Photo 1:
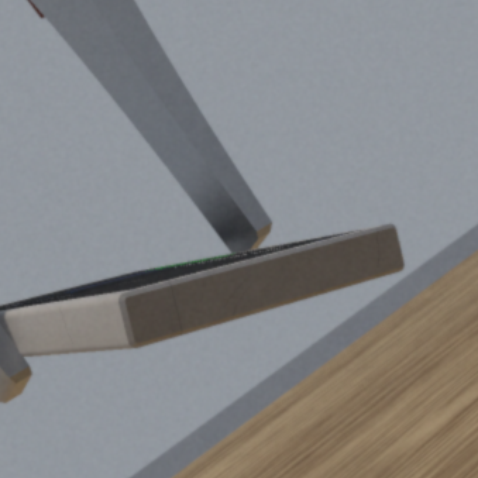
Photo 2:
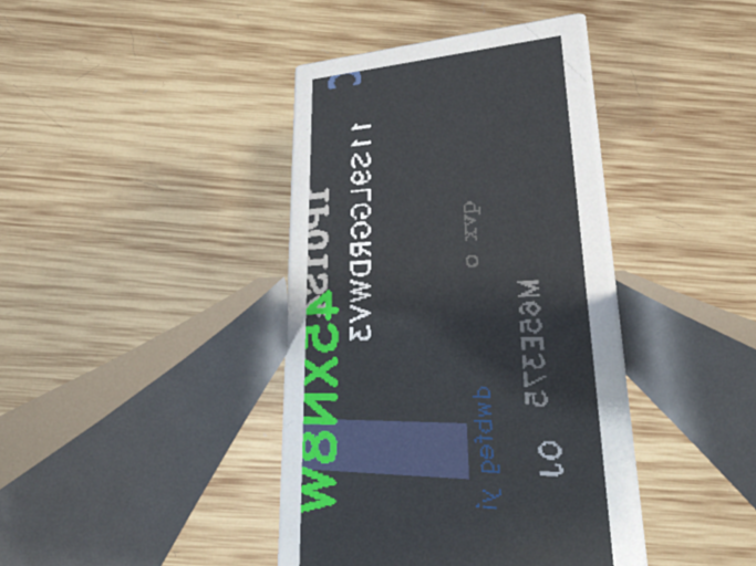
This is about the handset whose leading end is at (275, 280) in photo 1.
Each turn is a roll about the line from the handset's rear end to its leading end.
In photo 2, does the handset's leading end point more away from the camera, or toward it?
Away
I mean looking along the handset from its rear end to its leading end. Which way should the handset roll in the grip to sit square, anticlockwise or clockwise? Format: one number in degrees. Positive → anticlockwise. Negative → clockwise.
-15
